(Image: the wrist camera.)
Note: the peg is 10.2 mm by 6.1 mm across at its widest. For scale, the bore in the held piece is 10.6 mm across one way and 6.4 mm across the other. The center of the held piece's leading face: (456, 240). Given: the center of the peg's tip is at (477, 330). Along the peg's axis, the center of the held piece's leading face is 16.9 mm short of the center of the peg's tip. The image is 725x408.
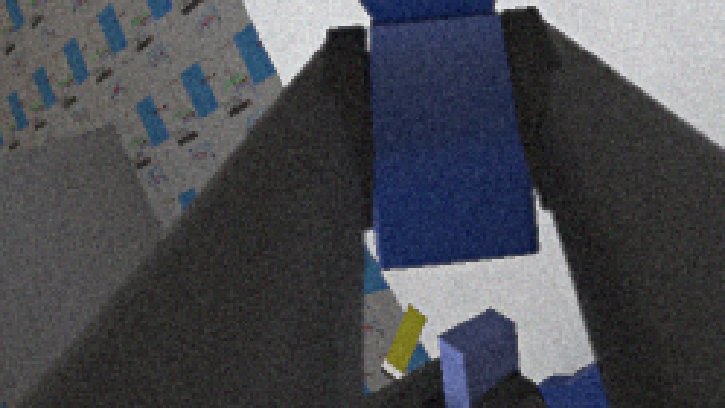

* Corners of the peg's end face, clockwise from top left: (436, 335), (490, 307), (517, 323), (462, 353)
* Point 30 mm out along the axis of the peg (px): (459, 162)
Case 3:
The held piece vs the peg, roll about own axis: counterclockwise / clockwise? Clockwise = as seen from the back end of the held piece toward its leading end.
Clockwise
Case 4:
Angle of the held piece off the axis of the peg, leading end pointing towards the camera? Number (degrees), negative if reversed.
10
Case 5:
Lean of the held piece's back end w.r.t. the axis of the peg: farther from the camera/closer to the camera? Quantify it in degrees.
10° farther
